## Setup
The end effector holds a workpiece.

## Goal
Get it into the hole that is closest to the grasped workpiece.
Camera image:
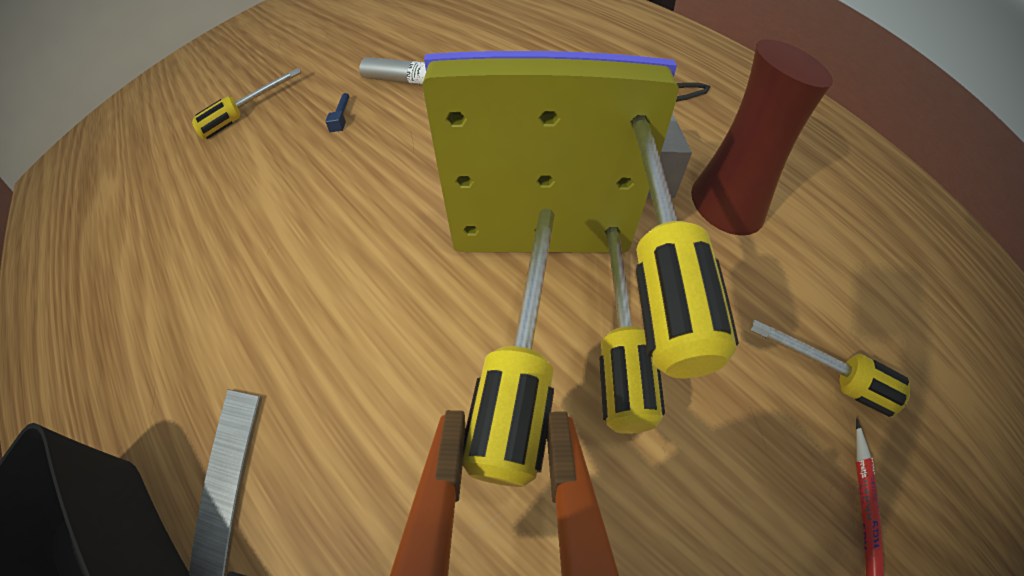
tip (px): x=547, y=212
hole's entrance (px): x=545, y=181
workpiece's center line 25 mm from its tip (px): x=538, y=262
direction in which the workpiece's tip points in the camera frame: [0.18, -0.84, 0.52]
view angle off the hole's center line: 45 degrees
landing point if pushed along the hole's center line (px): x=545, y=181
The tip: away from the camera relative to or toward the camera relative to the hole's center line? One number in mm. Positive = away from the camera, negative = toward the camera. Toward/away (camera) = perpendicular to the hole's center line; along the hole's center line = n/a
0.2
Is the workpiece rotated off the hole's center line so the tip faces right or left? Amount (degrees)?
right, 9 degrees
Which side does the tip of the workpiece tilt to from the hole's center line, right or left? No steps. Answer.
right
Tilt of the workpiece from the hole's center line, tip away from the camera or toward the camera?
away
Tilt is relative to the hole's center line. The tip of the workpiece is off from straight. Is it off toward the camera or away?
away
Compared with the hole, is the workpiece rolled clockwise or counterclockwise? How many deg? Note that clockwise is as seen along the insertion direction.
clockwise, 2 degrees
